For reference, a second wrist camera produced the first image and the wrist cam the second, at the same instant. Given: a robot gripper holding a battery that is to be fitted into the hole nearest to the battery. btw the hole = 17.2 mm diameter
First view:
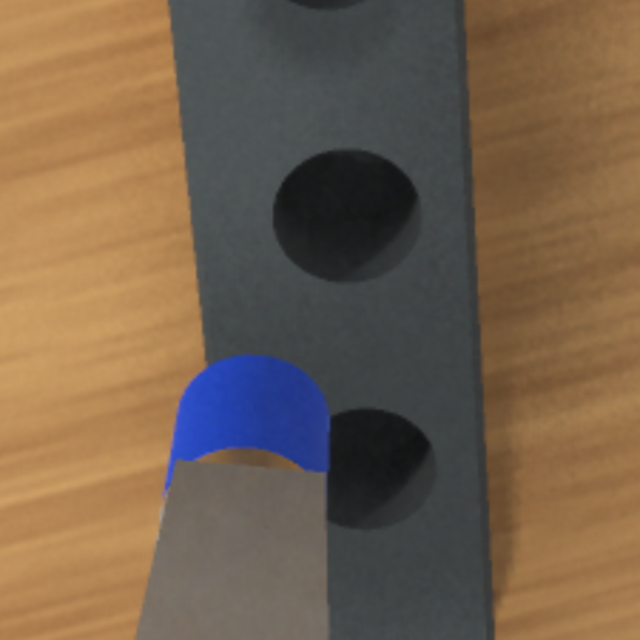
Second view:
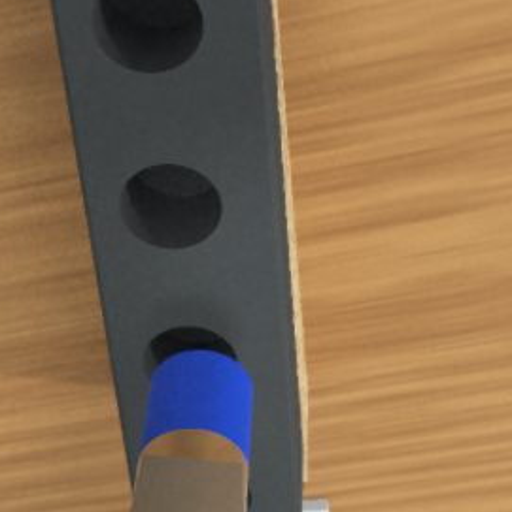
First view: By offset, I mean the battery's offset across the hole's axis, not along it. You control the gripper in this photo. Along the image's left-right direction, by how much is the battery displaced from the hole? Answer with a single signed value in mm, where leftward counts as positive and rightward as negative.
+8.3 mm
